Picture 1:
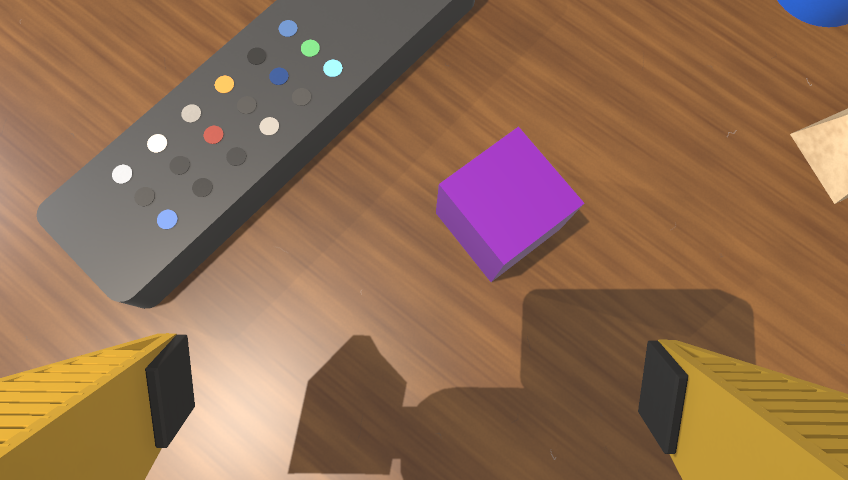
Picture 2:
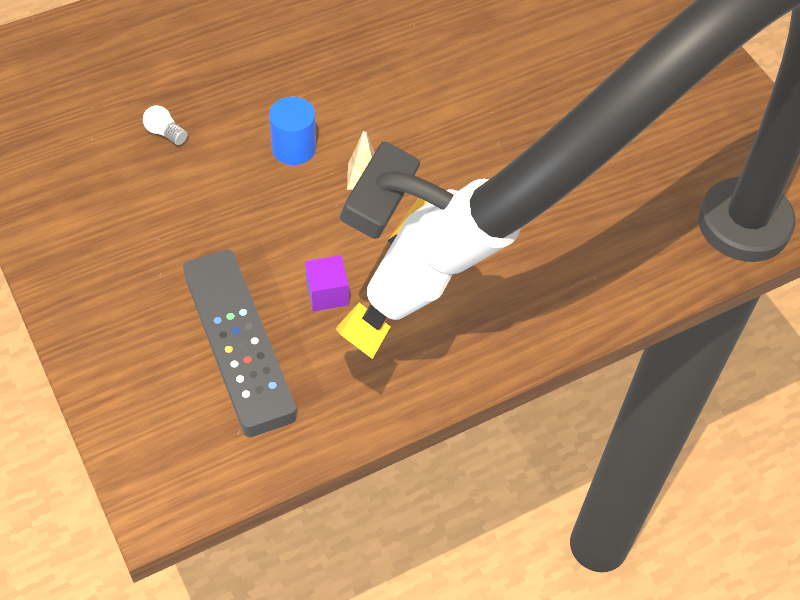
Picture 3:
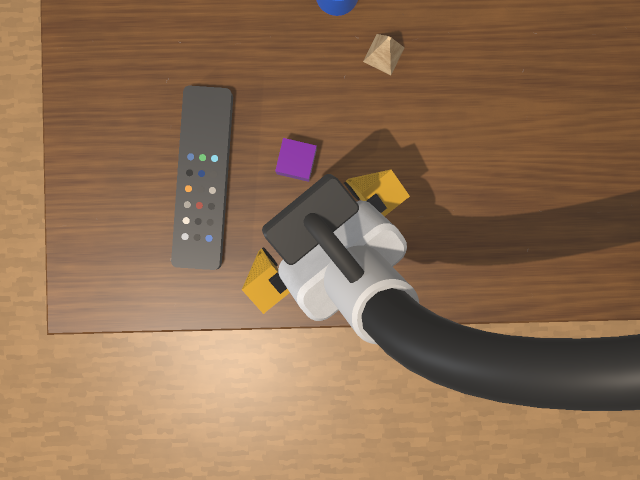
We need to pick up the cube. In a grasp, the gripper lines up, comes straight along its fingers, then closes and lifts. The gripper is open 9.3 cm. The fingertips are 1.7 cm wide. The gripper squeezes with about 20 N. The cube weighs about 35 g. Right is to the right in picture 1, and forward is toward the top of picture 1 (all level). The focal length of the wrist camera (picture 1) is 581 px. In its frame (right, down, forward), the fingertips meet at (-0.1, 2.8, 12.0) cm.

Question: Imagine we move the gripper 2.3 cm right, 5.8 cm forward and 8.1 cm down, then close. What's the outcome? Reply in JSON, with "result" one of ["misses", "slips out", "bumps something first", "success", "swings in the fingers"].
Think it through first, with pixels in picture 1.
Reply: Open fingertips: (355, 210) and (608, 214)
Their height above the table: 0.9 cm
Way in: clear.
The fingers overlap it by 3.3 cm from their tips.
Width at the pads: 4.7 cm
Once gripped, the pads press on it head-on.
Weight: about 35 g
Center of mass: (504, 208)
The pads can hold that.
Answer: {"result": "success"}

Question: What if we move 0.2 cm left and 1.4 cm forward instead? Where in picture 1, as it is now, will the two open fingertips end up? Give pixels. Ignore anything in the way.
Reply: (190, 303) and (628, 309)

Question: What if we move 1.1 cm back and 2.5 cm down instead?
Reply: (227, 416) and (606, 420)

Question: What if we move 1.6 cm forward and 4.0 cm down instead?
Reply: (251, 315) and (583, 320)

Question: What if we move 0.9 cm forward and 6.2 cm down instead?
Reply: (269, 344) and (565, 348)
